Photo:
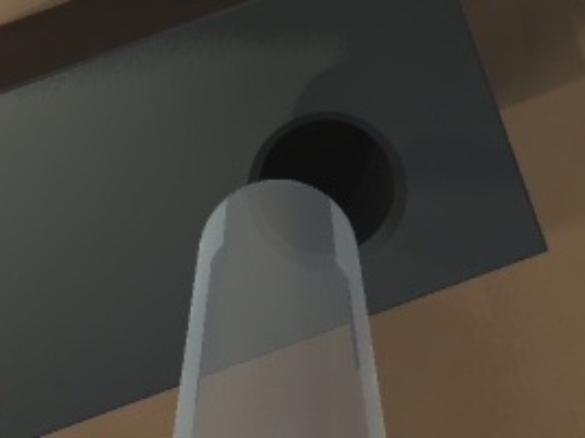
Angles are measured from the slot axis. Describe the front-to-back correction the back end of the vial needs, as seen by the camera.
Leaning toward the camera

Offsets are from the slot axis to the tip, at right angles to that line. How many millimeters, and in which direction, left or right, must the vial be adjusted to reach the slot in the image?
5.1 mm, right

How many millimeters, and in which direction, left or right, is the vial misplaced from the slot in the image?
5.1 mm, left

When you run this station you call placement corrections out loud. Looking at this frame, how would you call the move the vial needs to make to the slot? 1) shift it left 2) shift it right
2

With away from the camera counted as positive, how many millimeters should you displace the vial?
3.5 mm

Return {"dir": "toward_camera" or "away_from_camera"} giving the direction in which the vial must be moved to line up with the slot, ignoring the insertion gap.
{"dir": "away_from_camera"}

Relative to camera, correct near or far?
Far
